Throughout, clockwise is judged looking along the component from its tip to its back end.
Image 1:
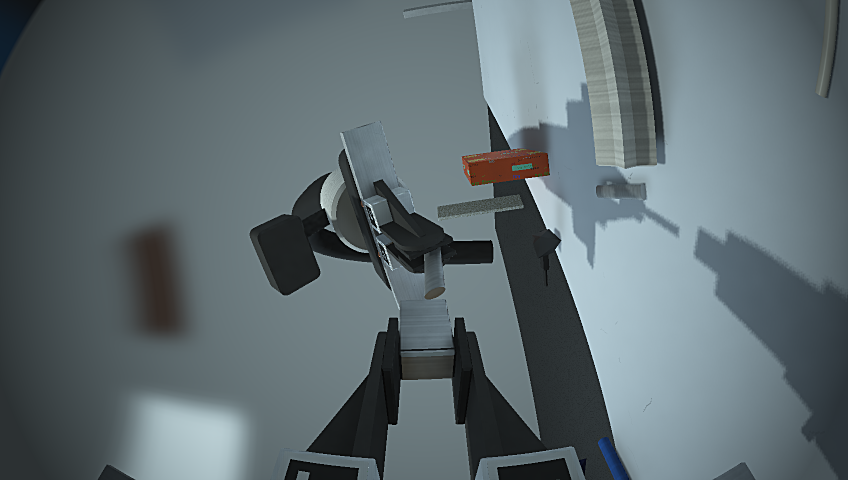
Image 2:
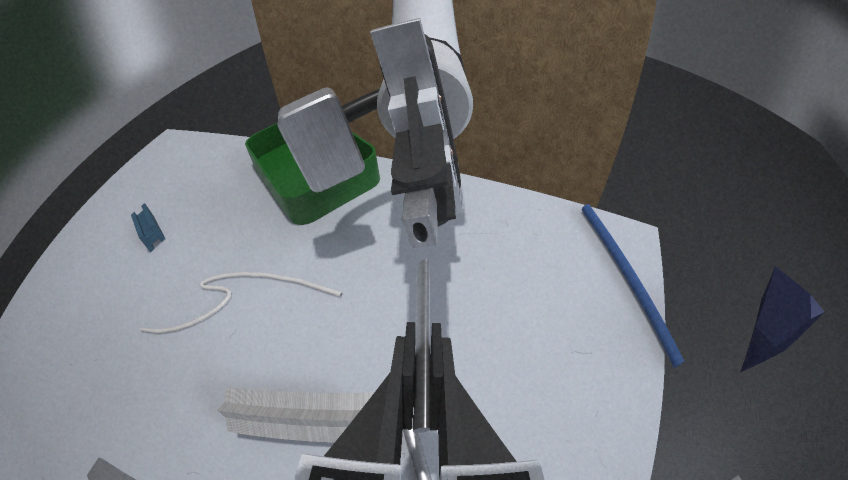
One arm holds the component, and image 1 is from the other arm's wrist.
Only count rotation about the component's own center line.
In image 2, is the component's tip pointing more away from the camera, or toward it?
away

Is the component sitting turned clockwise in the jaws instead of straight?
no
